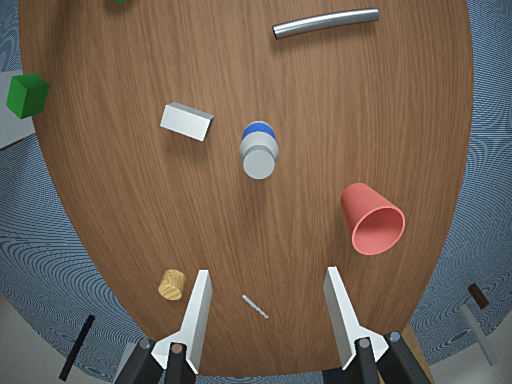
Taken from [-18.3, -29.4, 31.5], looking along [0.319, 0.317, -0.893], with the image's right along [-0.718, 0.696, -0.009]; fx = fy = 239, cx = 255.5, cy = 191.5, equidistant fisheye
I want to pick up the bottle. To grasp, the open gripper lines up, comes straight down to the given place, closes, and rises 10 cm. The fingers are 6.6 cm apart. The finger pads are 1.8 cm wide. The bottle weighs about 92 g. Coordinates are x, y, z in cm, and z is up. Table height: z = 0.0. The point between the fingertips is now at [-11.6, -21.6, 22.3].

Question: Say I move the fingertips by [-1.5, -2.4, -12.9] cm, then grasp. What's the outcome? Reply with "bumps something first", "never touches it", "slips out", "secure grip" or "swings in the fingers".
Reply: secure grip

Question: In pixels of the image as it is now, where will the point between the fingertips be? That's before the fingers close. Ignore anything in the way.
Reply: [258, 159]
